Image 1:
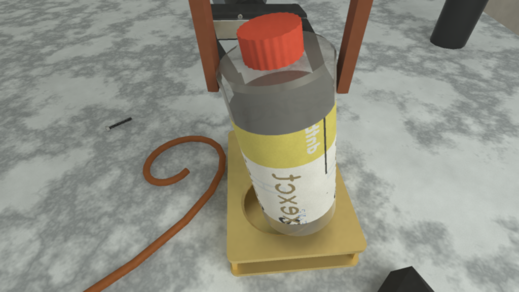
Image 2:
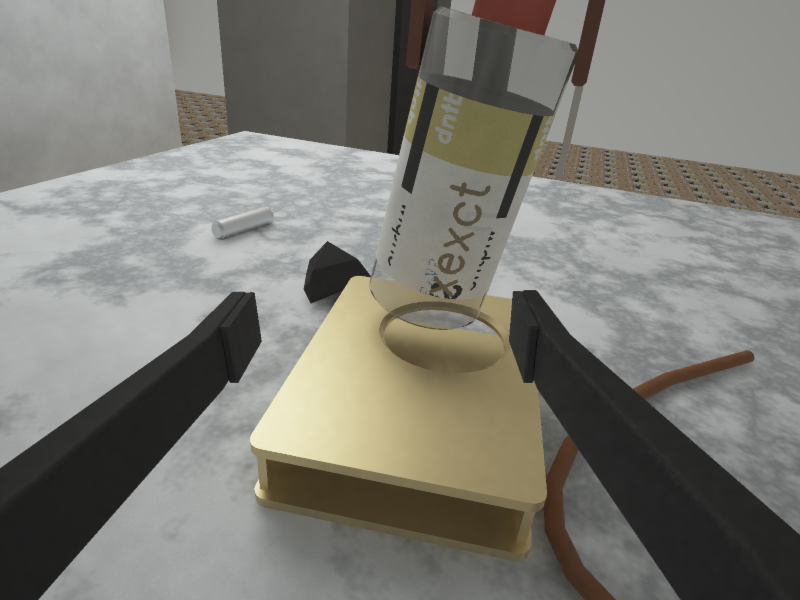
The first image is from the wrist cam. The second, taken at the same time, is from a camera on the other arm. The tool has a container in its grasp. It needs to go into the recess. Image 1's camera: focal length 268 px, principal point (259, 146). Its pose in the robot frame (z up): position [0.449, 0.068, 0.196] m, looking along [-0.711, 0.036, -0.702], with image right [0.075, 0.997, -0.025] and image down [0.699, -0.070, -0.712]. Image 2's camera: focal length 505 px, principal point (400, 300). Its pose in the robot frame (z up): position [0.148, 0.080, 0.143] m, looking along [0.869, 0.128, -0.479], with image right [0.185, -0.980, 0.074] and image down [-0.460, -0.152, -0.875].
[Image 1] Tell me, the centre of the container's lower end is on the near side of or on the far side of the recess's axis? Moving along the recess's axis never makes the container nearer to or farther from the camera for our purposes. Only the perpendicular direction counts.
near side
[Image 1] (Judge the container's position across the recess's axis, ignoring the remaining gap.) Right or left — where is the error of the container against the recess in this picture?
Right
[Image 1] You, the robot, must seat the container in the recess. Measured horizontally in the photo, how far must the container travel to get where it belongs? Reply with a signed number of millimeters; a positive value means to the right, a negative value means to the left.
-13.5 mm
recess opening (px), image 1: (279, 200)
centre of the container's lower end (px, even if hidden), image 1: (297, 203)
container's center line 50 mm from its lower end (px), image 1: (289, 154)
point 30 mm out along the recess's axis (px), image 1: (280, 174)
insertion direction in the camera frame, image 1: [0.02, 0.71, 0.70]
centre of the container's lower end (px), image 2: (423, 298)
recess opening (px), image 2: (444, 333)
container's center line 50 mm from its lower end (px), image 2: (456, 193)
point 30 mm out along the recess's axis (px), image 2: (452, 270)
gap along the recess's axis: 9.9 mm
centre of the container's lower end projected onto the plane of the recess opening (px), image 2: (421, 317)
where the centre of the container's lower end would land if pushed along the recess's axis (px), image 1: (296, 211)
